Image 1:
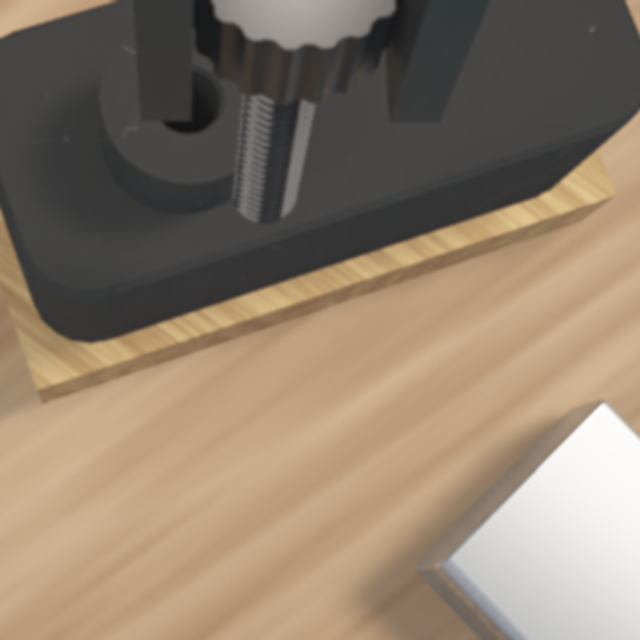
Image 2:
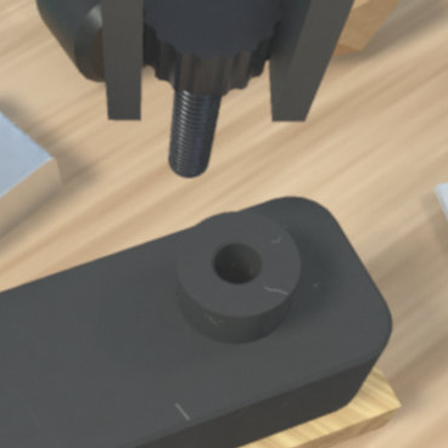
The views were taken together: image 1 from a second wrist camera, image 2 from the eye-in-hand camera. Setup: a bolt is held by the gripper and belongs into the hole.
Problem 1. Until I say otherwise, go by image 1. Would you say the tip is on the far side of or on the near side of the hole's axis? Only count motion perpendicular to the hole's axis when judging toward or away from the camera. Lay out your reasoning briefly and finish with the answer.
Image 1: tip at (263, 196), hole at (187, 100)
Image 2: tip at (188, 160), hole at (237, 261)
Let g be the gap along the axis, d the offset away from image 1's camera, and s the offset to the right in image 1
s ≈ 9.6 mm
In image 1 it looks -7.2 mm out along the axis: 0.43 g + 0.9 d - 0.09 s = -7.2
In image 2 it looks 13.4 mm out along the axis: 0.52 g - 0.85 d + 0.08 s = 13.4
Solving: g = 7.2 mm, d = -10.5 mm
Answer: near side
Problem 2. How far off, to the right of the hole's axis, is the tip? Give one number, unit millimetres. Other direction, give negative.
9.6
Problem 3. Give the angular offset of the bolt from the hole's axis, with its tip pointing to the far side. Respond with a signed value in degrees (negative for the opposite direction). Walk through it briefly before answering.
If it were straight, the bolt would be seen about 22° from end-on
It's seen about 30° from end-on
Its top leans 30 - 22 = 8° to the far side, so its tip points to the near side
Answer: -8
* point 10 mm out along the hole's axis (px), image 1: (195, 51)
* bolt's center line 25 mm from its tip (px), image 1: (290, 17)
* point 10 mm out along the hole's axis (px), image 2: (242, 221)
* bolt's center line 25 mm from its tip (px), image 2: (205, 40)
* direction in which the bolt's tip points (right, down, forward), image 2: [0.00, 0.29, 0.96]
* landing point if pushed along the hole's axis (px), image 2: (188, 191)
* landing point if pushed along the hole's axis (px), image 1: (253, 222)
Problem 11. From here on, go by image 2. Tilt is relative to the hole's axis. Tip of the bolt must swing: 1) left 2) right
2
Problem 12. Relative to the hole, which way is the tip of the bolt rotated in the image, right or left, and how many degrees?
Left, 5 degrees
